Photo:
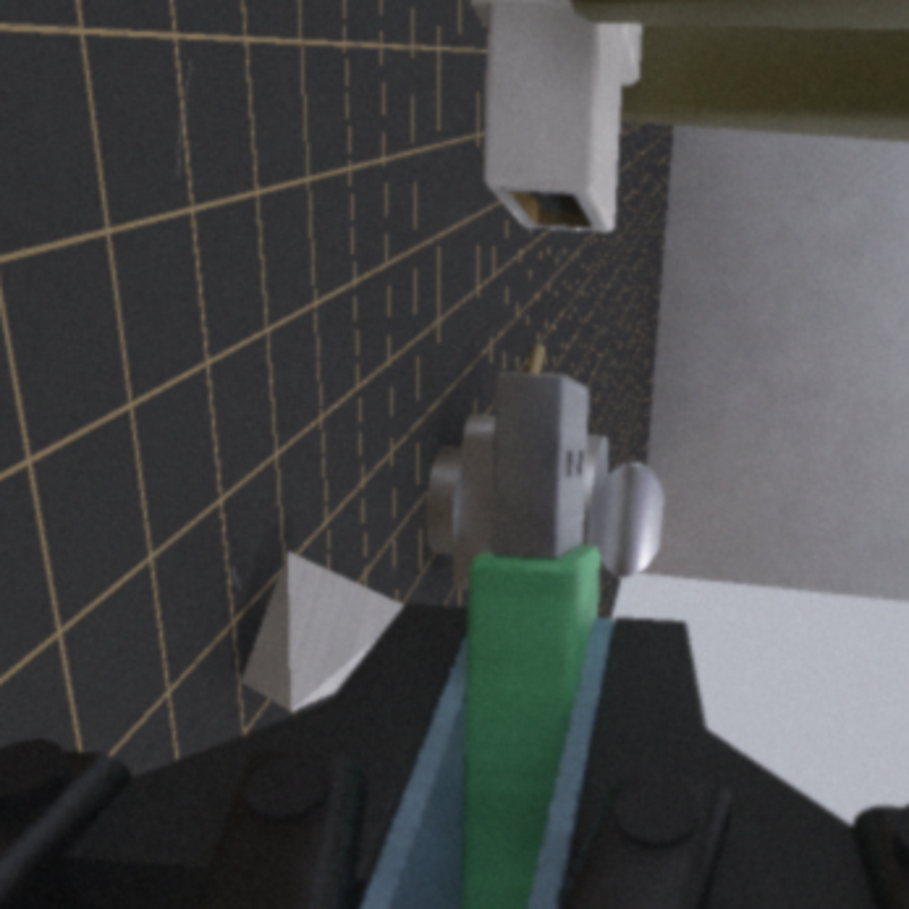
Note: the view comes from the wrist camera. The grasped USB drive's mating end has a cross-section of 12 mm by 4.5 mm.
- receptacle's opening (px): (553, 210)
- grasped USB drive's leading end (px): (545, 379)
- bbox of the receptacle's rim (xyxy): [506, 189, 594, 228]
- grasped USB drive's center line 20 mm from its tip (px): (536, 663)
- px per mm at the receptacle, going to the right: 12.4
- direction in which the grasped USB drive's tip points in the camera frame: [0.05, -0.99, -0.10]
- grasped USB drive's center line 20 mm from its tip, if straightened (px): (533, 662)
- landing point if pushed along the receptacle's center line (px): (555, 162)
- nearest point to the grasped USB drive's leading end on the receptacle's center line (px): (545, 390)
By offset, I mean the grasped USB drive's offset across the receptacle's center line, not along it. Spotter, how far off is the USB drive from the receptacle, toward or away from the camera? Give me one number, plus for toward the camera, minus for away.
+15 mm
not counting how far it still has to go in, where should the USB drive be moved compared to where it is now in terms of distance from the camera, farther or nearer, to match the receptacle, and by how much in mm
farther, 15 mm
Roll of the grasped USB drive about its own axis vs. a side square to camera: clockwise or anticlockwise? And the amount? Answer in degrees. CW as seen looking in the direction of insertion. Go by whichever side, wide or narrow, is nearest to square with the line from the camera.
anticlockwise, 10°
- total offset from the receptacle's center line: 15 mm
